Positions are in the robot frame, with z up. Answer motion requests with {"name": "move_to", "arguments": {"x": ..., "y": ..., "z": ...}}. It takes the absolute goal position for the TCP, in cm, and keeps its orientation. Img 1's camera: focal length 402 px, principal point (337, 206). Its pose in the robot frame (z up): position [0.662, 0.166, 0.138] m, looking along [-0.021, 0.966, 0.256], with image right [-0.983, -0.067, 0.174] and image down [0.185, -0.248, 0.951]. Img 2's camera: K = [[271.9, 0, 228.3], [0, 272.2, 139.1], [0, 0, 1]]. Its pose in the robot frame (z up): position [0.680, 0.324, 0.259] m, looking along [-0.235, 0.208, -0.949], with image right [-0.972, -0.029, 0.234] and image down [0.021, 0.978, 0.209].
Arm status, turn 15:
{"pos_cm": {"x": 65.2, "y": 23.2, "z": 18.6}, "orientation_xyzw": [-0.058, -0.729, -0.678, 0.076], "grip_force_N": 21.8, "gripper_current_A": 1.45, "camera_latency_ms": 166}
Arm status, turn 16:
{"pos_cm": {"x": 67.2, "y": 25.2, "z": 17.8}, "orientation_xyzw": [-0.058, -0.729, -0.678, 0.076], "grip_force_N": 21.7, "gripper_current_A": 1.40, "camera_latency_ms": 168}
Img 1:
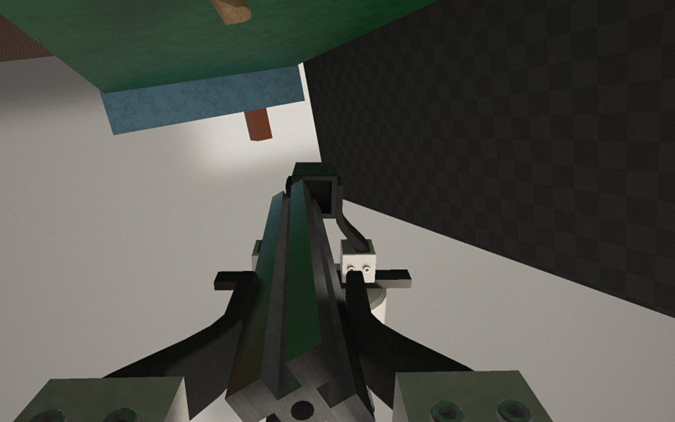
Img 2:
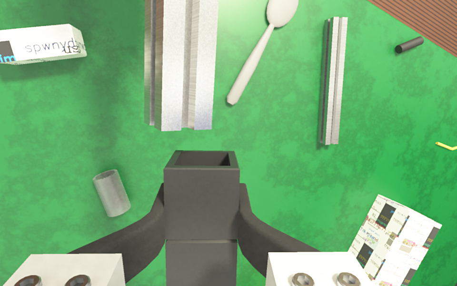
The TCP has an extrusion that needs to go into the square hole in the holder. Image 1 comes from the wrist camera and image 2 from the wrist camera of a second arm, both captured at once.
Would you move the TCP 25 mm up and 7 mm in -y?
{"name": "move_to", "arguments": {"x": 67.2, "y": 24.5, "z": 20.3}}
